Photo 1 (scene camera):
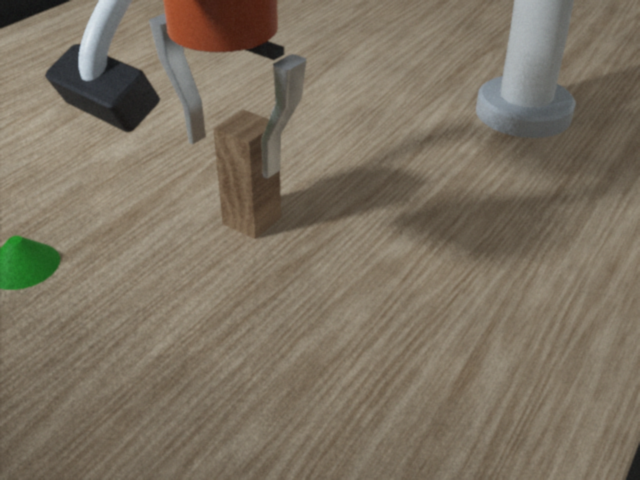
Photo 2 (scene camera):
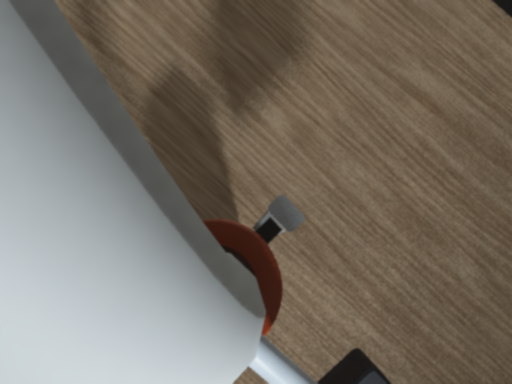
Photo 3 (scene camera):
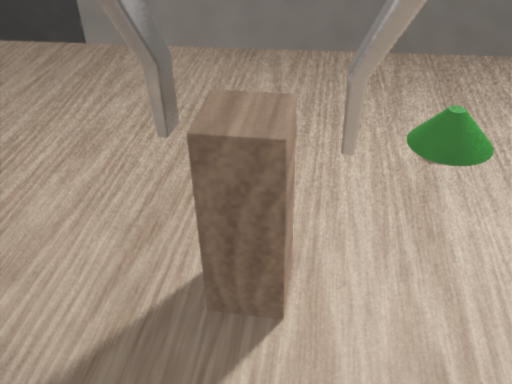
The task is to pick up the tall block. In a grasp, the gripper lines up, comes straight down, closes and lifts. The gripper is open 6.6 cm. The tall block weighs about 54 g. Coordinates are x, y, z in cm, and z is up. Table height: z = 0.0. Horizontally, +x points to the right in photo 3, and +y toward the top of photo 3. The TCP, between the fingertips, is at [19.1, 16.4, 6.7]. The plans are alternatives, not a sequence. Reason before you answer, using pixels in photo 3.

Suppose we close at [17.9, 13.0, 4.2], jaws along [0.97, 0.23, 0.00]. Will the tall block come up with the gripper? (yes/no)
Open fingertips: [133, 262] and [313, 230]
Their height above the table: 4.2 cm
Way in: clear.
The fingers overlap it by 4.3 cm from their tips.
They meet a corner or a slope.
That's too steep for friction to hold.
Answer: no

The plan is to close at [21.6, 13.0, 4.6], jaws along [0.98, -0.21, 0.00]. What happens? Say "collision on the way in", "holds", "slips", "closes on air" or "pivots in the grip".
Open fingertips: [239, 223] and [426, 246]
Their height above the table: 4.6 cm
Way in: a finger hits the tall block at [238, 121].
Answer: collision on the way in

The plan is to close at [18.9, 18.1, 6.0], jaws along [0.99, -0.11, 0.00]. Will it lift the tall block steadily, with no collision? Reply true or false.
Open fingertips: [174, 127] and [331, 133]
Their height above the table: 6.0 cm
Way in: clear.
Between the pads: nothing. They close 0.7 cm to the side of it.
Answer: false

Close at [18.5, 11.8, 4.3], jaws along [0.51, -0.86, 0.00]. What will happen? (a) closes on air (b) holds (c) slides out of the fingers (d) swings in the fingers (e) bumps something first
Open fingertips: [199, 215] and [295, 335]
Their height above the table: 4.3 cm
Way in: a finger hits the tall block at [205, 114].
Answer: e
